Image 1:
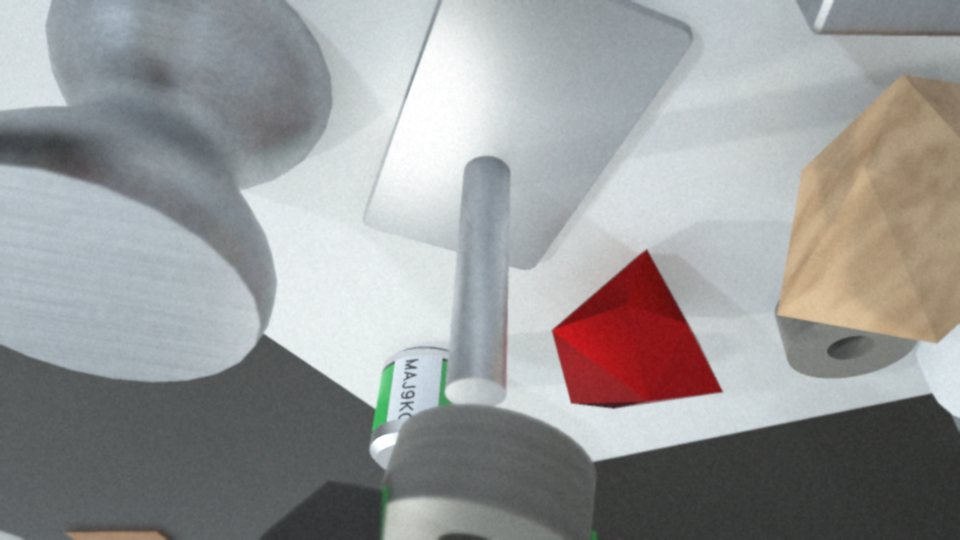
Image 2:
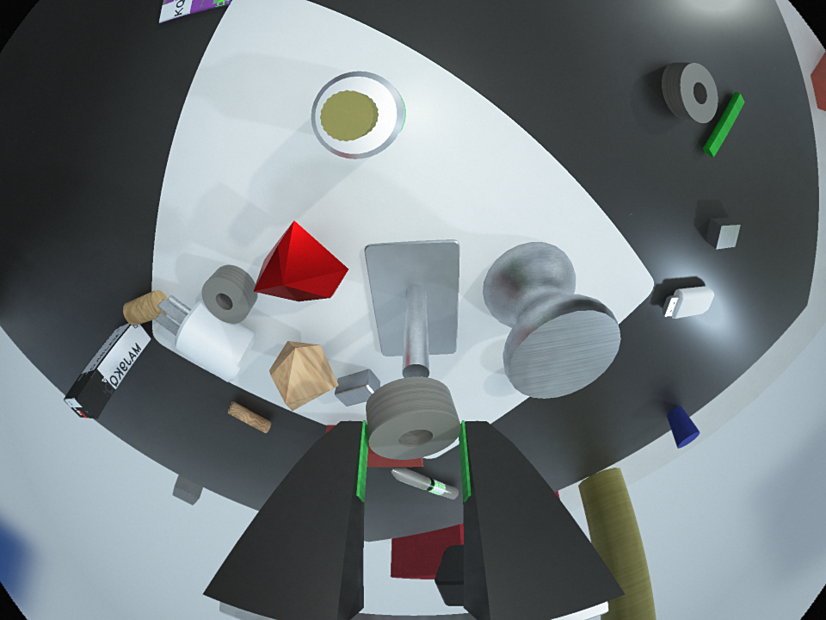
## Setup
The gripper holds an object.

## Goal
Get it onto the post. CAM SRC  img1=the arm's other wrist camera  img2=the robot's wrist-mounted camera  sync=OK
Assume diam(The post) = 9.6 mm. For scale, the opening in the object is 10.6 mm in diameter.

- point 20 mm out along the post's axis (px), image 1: (469, 523)
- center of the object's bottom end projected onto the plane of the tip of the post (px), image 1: (497, 389)
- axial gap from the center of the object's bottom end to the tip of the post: 11.4 mm
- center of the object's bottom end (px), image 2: (408, 404)

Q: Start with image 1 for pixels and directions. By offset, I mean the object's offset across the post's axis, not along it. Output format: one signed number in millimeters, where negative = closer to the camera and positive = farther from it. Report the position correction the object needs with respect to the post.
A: 1.9

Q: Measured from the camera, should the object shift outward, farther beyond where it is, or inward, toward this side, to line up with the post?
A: Outward

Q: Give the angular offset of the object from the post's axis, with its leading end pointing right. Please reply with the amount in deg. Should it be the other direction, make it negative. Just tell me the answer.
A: 9.6

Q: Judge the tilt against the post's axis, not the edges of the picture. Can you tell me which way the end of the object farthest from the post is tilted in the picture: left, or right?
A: Left
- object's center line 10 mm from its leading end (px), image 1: (480, 526)
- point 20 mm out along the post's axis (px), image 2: (415, 421)

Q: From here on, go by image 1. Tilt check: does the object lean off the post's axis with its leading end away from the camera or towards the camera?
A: away
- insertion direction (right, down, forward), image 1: [0.04, -0.77, 0.63]
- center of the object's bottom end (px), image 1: (495, 459)

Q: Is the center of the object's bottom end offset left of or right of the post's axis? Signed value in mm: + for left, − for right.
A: -3.3
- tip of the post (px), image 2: (415, 373)
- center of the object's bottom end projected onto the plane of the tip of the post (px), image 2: (409, 378)
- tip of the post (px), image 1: (475, 394)
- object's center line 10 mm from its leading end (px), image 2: (414, 429)

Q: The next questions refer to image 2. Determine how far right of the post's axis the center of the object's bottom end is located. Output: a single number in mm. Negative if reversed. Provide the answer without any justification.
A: -2.3

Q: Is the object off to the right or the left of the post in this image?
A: The left
